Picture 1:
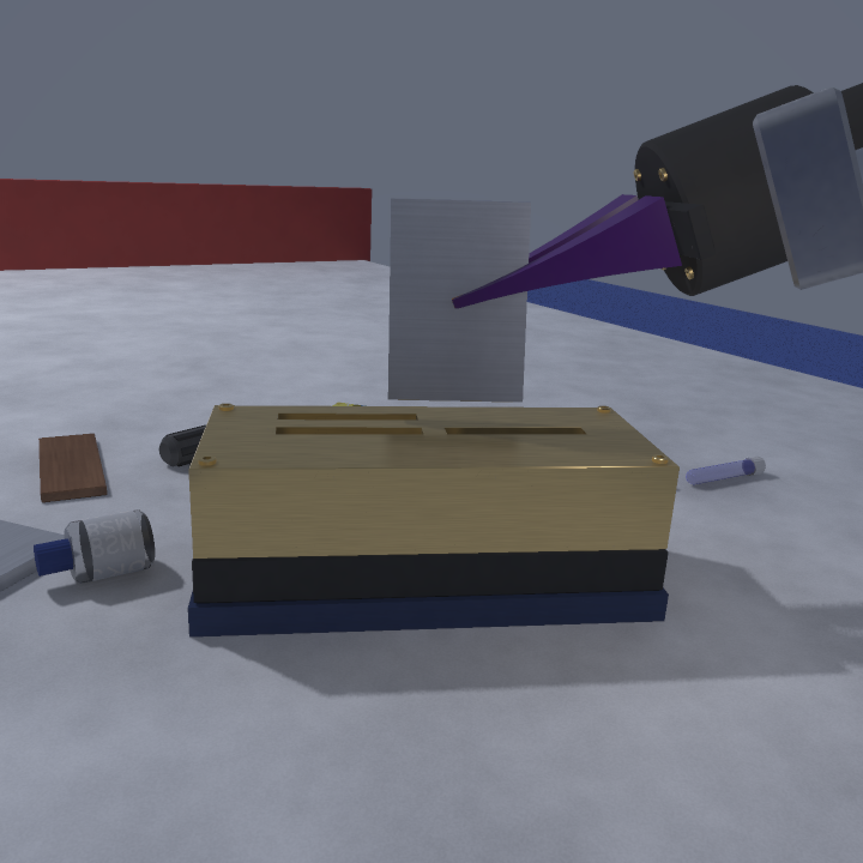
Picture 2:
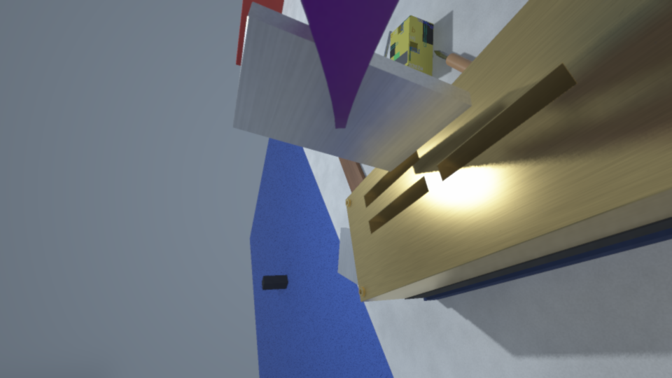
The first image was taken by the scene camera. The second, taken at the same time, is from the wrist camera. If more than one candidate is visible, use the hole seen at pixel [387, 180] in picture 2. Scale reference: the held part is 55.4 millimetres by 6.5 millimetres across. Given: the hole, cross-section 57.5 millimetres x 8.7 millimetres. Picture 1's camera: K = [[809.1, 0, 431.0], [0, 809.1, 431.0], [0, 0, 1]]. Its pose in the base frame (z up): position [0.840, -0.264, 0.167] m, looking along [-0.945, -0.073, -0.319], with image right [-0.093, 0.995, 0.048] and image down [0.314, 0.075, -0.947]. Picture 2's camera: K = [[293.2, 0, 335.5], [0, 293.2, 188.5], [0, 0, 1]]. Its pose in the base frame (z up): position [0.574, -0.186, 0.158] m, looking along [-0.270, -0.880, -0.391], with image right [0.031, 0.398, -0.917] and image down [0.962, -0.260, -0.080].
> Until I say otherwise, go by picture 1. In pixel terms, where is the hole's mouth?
(348, 416)

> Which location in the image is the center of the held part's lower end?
(455, 400)

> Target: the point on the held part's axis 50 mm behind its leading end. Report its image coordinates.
(458, 277)

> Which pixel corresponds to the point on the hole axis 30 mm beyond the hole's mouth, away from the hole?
(349, 345)

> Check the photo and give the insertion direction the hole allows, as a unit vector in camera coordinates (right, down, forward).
[-0.05, 0.95, 0.32]

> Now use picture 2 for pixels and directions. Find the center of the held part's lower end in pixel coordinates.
(423, 138)

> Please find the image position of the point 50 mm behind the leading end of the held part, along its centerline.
(318, 103)

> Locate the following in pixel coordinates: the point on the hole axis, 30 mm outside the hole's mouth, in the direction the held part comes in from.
(340, 175)

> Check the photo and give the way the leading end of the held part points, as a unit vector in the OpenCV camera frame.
[0.92, 0.23, 0.31]

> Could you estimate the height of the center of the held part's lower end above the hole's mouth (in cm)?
0.87 cm

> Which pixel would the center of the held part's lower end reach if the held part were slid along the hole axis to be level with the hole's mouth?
(438, 141)

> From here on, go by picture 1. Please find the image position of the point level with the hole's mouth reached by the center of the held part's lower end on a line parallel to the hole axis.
(453, 420)

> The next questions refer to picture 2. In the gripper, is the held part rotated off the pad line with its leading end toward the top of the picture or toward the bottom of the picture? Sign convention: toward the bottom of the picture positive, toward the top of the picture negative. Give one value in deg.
+8.1

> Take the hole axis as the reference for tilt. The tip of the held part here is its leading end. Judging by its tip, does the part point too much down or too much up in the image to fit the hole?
down

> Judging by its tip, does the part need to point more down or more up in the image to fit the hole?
up

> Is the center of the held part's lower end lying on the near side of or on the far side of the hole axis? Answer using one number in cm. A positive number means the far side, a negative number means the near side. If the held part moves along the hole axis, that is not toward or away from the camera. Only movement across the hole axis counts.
-3.71

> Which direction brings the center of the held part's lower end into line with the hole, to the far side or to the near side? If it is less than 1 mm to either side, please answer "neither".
Far side

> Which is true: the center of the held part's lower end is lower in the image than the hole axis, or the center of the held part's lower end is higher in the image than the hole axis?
Higher

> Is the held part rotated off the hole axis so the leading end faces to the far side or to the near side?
Near side

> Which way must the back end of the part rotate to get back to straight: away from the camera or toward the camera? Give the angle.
Toward the camera, 5.9°

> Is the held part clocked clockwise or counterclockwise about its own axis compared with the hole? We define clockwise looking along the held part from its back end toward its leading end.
Clockwise

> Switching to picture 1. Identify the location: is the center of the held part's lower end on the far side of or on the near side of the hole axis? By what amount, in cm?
Far side, 0.05 cm
